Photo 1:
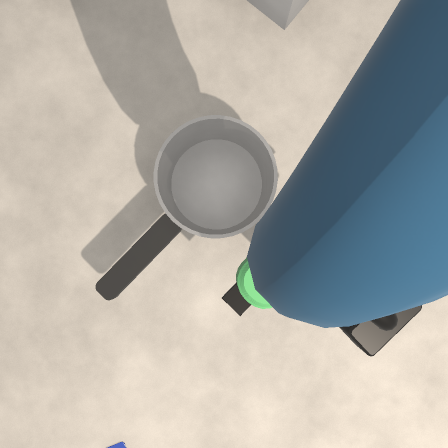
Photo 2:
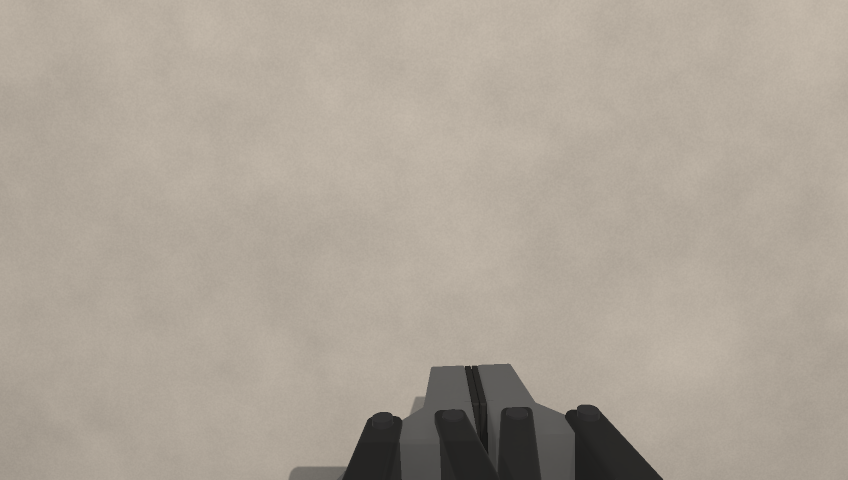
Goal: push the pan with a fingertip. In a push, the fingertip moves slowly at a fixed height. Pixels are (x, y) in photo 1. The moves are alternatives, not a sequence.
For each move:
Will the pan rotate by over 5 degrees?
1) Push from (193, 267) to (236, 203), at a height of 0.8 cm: Yes.
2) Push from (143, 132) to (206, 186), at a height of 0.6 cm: No.
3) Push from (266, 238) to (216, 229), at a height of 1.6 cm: Yes.
